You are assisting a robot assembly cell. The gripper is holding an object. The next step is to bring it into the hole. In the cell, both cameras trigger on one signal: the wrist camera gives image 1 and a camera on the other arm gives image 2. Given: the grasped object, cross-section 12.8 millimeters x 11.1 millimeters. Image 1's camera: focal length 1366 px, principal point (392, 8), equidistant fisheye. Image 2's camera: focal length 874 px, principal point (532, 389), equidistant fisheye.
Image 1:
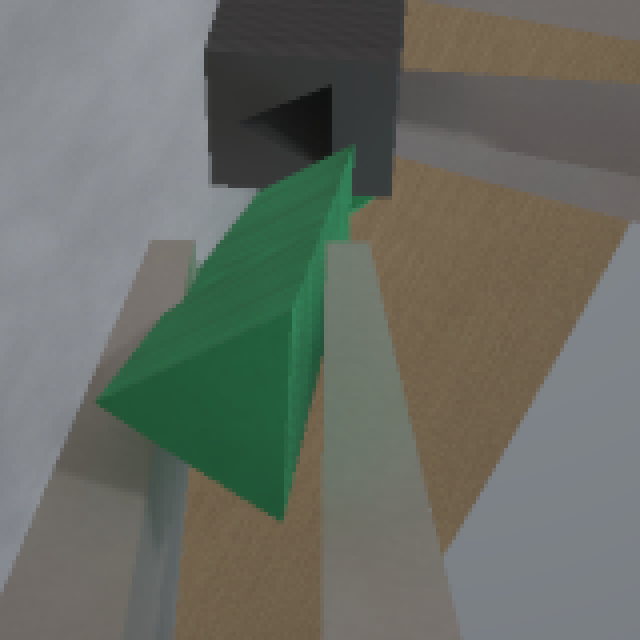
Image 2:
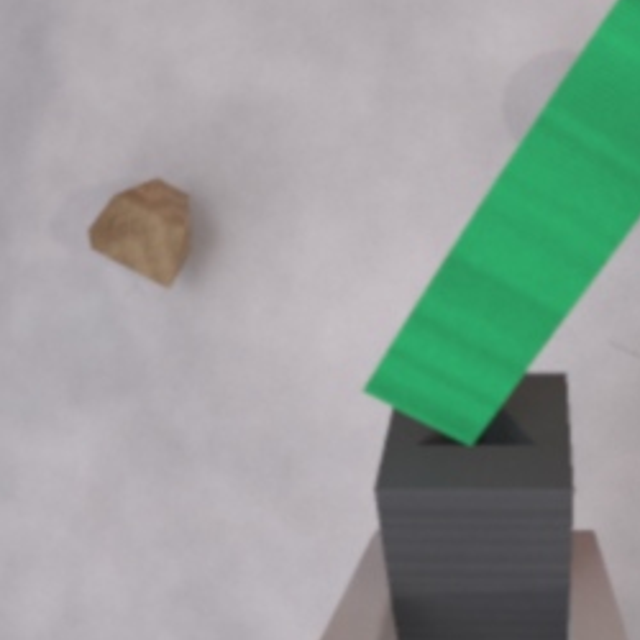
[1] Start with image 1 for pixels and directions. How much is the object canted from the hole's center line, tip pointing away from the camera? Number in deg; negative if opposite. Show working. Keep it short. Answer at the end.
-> If it were straight, the object would be seen about 41° from end-on
It's seen about 9° from end-on
Its tail end leans 41 - 9 = 32° toward the camera, so its tip points away from the camera
=> 32

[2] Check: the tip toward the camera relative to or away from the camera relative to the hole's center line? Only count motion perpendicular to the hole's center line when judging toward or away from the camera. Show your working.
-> Image 1: tip at (320, 195), hole at (300, 127)
Image 2: tip at (420, 398), hole at (478, 425)
Let g be the gap along the axis, d the offset away from image 1's camera, and s the offset to the right in image 1
s ≈ 3.7 mm
In image 1 it looks 7.6 mm out along the axis: 0.62 g + 0.79 d - 0.01 s = 7.6
In image 2 it looks -6.0 mm across the axis (right is positive): -0.98 d - 0.19 s = -6.0
Solving: g = 5.4 mm, d = 5.4 mm
=> away

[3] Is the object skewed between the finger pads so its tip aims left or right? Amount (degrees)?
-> right, 3°

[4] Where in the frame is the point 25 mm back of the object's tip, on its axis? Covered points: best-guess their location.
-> (304, 231)

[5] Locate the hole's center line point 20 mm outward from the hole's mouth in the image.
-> (280, 239)

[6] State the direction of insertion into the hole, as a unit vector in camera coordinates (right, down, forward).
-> [0.05, -0.54, 0.84]

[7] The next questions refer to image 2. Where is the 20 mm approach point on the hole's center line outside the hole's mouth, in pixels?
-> (472, 261)

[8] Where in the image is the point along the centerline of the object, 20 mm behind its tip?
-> (520, 251)

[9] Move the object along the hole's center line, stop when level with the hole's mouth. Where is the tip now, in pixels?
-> (424, 440)

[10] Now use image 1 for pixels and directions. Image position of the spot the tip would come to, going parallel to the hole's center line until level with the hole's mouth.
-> (324, 166)

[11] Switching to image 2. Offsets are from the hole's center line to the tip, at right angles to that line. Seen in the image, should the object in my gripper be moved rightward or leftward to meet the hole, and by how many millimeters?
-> Rightward, 6.1 mm
